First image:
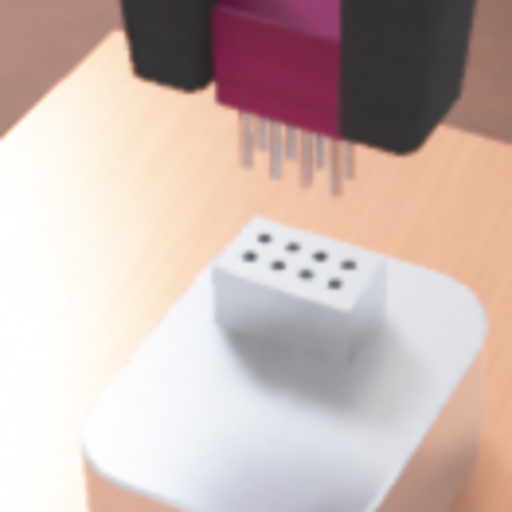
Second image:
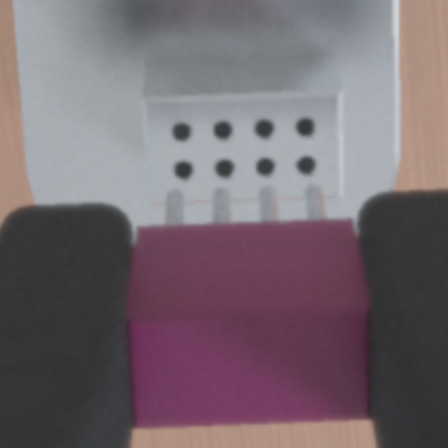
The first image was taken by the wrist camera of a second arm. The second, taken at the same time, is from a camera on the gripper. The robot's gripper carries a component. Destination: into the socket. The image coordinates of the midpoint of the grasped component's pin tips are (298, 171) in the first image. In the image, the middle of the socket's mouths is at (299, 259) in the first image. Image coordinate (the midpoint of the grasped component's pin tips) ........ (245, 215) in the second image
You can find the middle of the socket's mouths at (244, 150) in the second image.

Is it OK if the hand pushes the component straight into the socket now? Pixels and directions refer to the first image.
Yes. It's lined up and straight, so slide it straight in.

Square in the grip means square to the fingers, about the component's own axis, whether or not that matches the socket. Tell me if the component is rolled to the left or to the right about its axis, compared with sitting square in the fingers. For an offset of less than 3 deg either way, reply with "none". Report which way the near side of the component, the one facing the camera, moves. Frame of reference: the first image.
none

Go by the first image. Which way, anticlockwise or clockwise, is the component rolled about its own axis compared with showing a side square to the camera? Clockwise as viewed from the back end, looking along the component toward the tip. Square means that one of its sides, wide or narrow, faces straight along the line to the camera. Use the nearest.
Clockwise
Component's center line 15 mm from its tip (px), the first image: (297, 56)
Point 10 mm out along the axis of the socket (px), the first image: (298, 189)
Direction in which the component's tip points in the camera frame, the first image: [-0.01, 0.77, 0.64]
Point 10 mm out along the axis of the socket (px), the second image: (245, 201)
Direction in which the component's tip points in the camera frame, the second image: [-0.02, -0.27, 0.96]
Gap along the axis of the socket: 13 mm
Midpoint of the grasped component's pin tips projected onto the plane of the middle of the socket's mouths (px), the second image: (243, 149)
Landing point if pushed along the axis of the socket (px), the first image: (299, 260)
